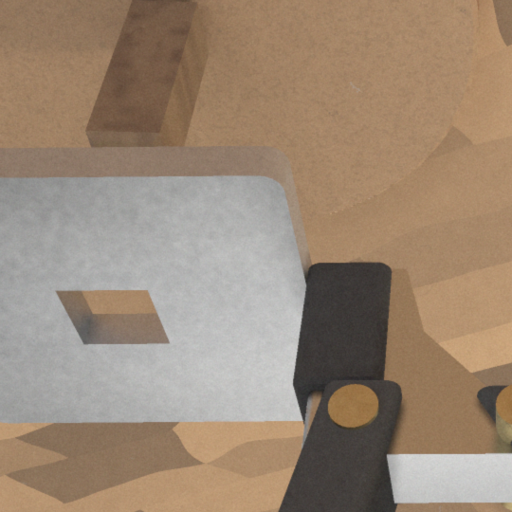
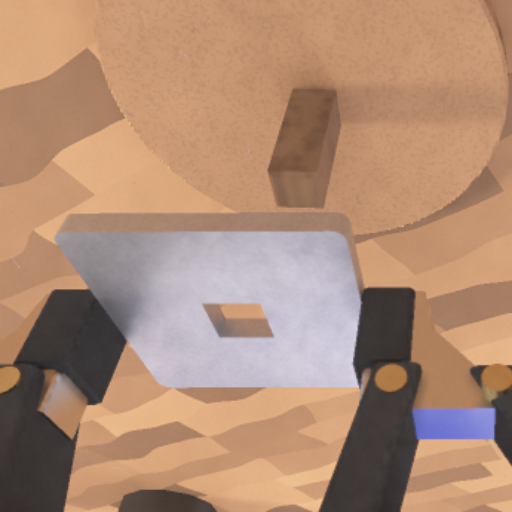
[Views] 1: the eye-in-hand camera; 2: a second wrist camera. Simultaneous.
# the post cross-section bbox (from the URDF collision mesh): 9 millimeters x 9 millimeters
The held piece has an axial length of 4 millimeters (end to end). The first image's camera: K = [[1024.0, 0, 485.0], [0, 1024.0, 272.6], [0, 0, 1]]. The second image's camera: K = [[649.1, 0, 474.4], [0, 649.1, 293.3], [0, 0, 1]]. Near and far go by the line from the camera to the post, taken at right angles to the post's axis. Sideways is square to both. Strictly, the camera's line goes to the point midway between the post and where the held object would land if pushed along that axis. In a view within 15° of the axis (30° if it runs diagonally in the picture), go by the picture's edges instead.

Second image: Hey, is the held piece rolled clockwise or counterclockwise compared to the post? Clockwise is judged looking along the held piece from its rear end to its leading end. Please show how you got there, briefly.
Across its leading end, its midline runs from (122, 302) to (368, 301)
Matched to the post, that would run from (119, 298) to (368, 304)
So it's rolled about 3° counterclockwise
Answer: counterclockwise

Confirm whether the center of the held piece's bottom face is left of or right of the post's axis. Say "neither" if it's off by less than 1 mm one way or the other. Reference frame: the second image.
left

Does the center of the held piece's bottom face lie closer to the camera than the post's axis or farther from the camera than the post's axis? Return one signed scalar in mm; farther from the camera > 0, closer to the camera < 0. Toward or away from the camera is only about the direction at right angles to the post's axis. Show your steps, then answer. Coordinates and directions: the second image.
The second image: leading end at (244, 301), post at (295, 193)
The first image: leading end at (123, 287), post at (129, 163)
Let g be the gap along the axis, d the offset away from the second image's camera, and s the offset to the right in the second image
s ≈ -3.5 mm
In the second image it looks 20.1 mm out along the axis: 0.69 g + 0.72 d + 0.01 s = 20.1
In the first image it looks 13.0 mm out along the axis: 0.74 g - 0.67 d + 0.03 s = 13.0
Solving: g = 23.0 mm, d = 5.9 mm
Answer: 5.9
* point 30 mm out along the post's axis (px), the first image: (67, 360)
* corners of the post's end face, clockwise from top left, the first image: (92, 140), (152, 142), (164, 184), (107, 182)
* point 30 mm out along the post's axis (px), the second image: (262, 320)
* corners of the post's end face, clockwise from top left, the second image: (272, 177), (312, 178), (317, 208), (279, 207)
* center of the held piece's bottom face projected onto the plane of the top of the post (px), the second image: (271, 208)
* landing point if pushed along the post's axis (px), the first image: (165, 140)

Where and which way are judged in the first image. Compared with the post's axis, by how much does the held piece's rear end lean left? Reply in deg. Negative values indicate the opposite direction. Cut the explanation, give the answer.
0

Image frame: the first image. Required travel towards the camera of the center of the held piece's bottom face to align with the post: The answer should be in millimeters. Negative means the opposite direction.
-5.8
